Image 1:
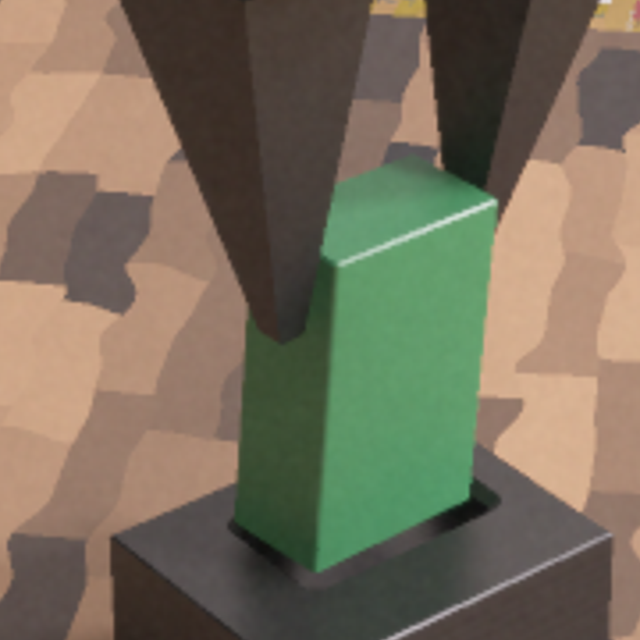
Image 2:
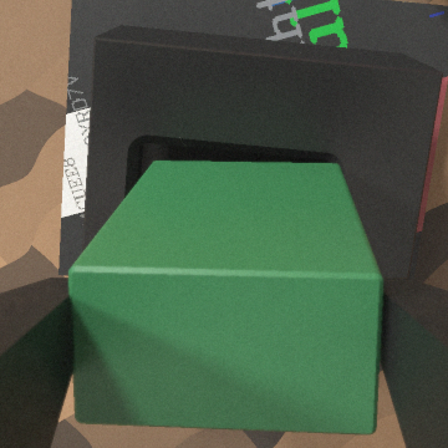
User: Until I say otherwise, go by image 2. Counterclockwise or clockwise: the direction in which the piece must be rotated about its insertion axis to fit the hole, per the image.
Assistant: clockwise
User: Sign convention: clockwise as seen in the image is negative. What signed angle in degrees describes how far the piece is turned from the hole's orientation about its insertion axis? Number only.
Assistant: 5.7
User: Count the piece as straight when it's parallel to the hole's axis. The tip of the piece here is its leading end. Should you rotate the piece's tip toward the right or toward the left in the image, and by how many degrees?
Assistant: Toward the left, 3.5°
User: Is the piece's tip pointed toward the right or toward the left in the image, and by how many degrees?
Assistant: Toward the right, 3.5°
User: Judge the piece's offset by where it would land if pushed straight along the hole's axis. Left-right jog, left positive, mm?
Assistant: 3 mm
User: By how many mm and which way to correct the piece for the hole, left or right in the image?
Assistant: 3 mm left
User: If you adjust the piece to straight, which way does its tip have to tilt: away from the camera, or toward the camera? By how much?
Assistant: Toward the camera, 2.1 degrees
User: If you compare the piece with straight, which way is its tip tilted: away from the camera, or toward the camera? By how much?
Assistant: Away from the camera, 2.1 degrees
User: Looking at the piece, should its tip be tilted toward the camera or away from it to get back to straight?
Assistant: toward
